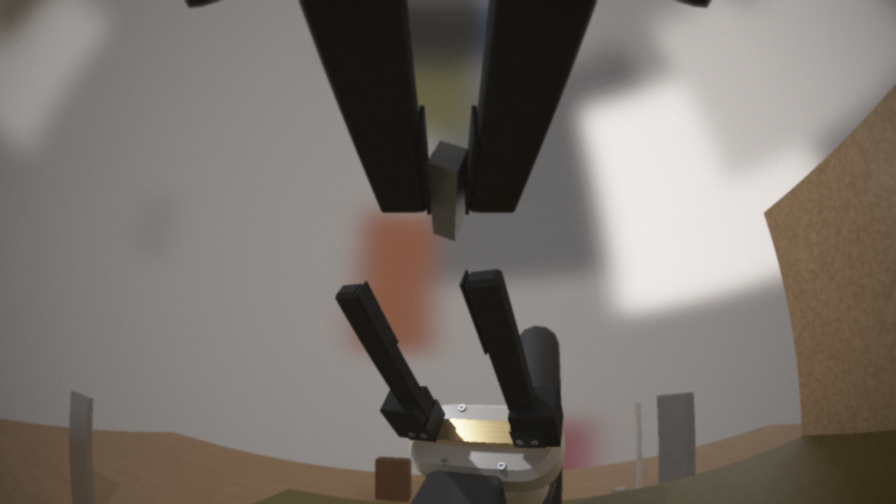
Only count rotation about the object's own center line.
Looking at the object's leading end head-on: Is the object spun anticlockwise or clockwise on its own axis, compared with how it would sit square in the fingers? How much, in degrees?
Anticlockwise, 22 degrees
